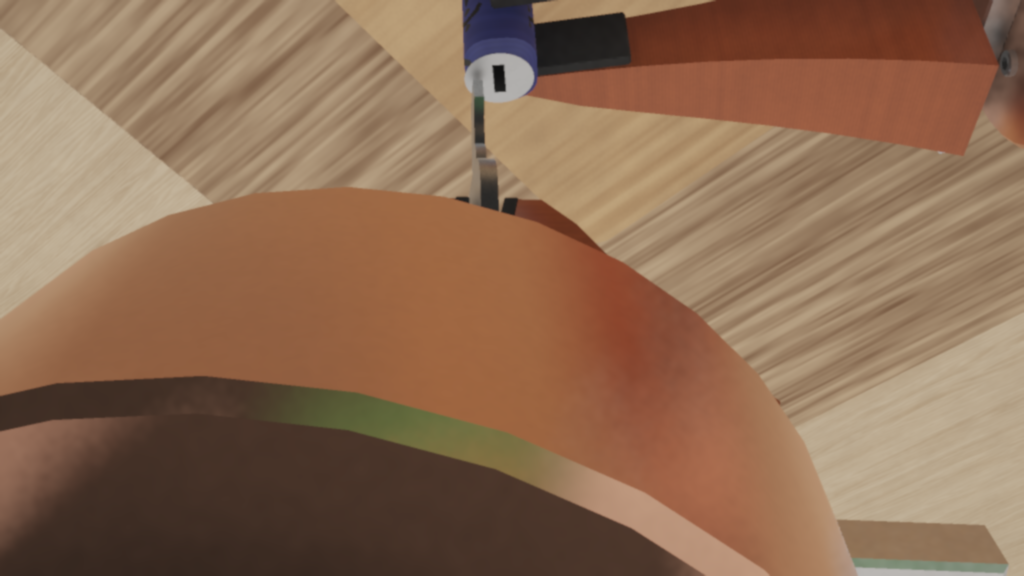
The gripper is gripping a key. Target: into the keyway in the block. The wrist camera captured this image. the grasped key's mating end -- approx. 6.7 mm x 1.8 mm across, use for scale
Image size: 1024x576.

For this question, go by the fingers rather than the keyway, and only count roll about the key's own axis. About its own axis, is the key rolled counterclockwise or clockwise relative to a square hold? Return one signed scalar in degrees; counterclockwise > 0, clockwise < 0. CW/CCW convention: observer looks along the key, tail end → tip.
-10

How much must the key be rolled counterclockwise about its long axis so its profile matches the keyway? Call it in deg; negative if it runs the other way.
10

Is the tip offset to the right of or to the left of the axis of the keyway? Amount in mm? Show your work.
Tip at (477, 83), keyway at (499, 78)
Gap along the axis ≈ 1.1 mm
Pushed straight in, it lands at (477, 79)
Its miss has a component of 22.0 px left
Scale that way ≈ 5.48 px/mm
Offset = 22.0 / 5.48 = 4.0 mm
=> Left, 4.0 mm

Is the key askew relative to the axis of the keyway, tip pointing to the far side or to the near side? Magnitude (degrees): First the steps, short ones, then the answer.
If it were straight, the key would be seen about 47° from end-on
It's seen about 49° from end-on
Its tail end leans 49 - 47 = 2° to the far side, so its tip points to the near side
=> Near side, 2°
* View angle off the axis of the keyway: 46°
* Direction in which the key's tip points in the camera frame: [-0.04, -0.87, 0.48]
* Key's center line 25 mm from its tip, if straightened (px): (481, 193)
